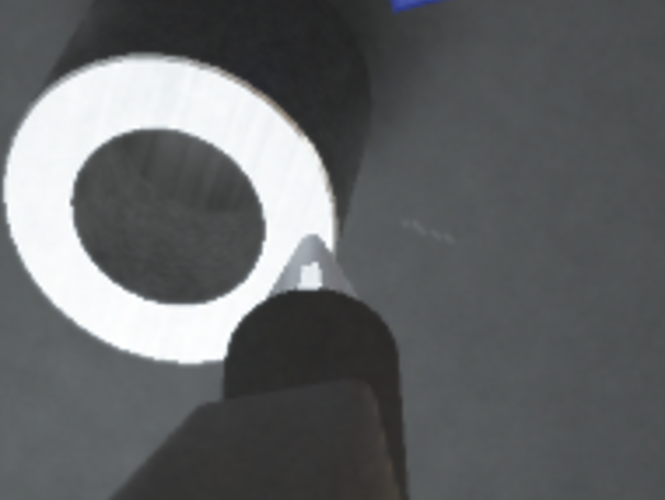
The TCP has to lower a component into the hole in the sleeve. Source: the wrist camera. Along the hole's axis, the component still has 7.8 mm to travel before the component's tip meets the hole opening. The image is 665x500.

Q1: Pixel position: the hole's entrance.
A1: (167, 220)
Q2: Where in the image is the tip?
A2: (311, 245)
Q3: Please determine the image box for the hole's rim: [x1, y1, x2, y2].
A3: [71, 127, 265, 306]
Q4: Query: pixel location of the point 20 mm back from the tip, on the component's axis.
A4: (311, 366)
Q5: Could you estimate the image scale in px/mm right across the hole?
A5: 11.0
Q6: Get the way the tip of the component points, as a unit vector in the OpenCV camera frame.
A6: [-0.01, -0.64, 0.77]
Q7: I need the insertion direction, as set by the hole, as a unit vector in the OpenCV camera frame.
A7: [0.14, -0.66, 0.74]
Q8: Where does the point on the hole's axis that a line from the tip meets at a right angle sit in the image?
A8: (149, 262)
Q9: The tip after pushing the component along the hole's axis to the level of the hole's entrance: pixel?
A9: (324, 202)
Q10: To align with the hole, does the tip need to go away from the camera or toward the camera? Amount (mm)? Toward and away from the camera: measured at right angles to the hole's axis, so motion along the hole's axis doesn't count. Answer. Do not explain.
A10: away, 7.7 mm
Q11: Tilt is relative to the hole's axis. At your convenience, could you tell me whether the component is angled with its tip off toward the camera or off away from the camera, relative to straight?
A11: Away
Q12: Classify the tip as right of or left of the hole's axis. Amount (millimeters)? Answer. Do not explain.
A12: right, 12.8 mm
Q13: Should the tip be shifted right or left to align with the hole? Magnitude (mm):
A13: left, 12.8 mm
